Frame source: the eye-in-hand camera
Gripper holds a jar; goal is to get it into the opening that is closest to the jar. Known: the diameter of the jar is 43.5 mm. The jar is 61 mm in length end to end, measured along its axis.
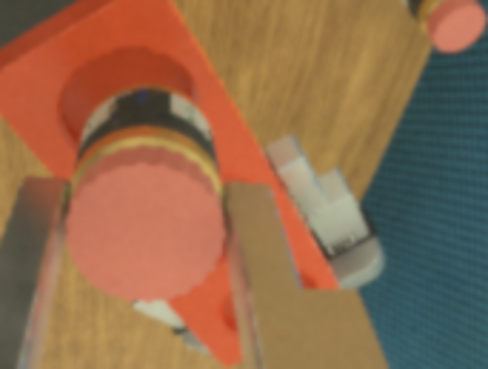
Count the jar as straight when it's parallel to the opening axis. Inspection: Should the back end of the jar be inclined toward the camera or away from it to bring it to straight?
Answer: The back end should be inclined 14° away from the camera.
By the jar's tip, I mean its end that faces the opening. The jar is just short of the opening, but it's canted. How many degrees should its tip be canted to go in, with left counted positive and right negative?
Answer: +6°
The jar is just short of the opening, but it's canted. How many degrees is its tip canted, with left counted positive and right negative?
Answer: -6°
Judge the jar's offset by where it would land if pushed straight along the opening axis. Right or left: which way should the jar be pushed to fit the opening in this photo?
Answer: It should be pushed to the left.
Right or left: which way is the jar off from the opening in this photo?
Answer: It's off to the right.
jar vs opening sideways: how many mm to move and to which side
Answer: 3.7 mm, left
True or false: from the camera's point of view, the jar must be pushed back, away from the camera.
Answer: False
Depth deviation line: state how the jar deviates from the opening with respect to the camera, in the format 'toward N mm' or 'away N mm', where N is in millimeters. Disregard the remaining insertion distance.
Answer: away 5.4 mm
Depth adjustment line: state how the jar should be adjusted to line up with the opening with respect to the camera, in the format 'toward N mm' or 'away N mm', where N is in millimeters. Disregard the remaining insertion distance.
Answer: toward 5.4 mm
